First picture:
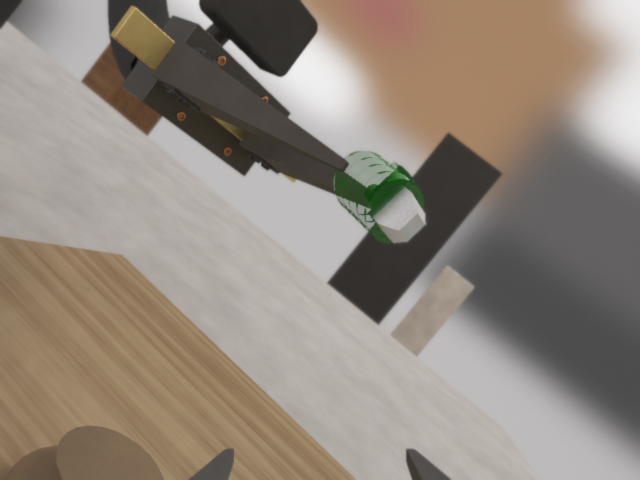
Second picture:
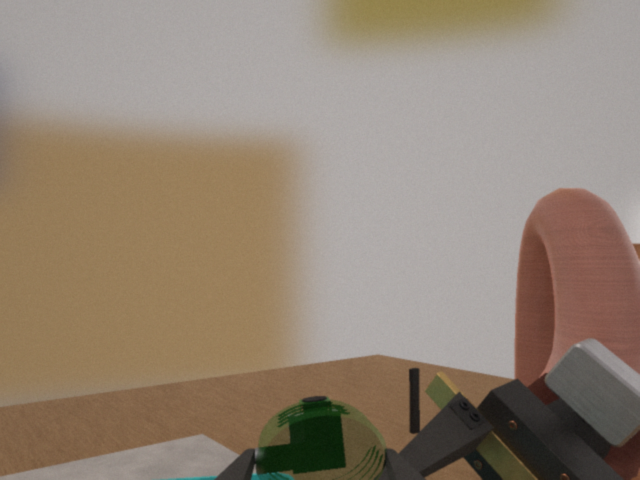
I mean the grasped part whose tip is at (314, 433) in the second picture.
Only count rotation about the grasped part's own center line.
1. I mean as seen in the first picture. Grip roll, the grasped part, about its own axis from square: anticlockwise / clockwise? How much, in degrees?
clockwise, 6°

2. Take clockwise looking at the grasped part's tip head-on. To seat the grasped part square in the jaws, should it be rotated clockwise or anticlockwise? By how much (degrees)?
anticlockwise, 6°

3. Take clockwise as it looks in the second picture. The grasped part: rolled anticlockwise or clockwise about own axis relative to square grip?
anticlockwise

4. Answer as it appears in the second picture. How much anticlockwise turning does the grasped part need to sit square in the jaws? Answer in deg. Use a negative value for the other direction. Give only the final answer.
-6

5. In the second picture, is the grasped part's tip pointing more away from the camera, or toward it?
away
